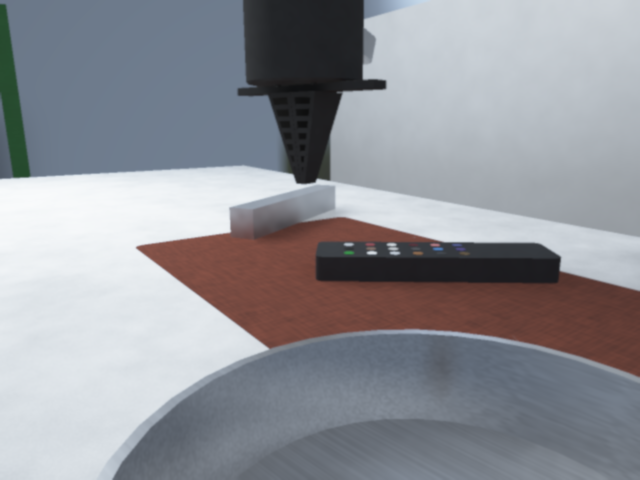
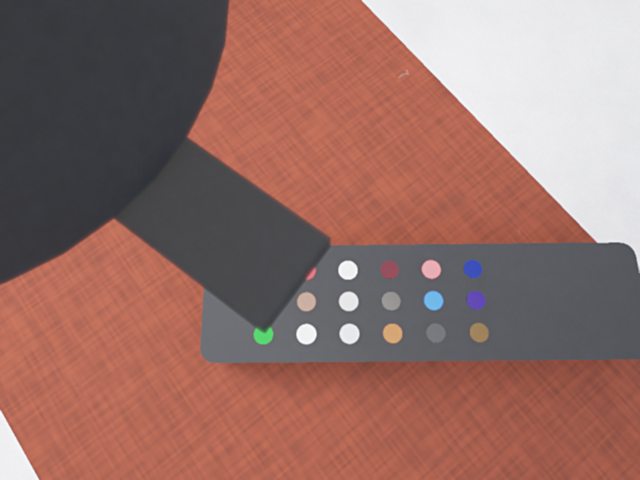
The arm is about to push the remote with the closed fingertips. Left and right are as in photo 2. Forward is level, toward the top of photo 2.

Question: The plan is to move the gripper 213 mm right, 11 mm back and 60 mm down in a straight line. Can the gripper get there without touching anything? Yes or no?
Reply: No
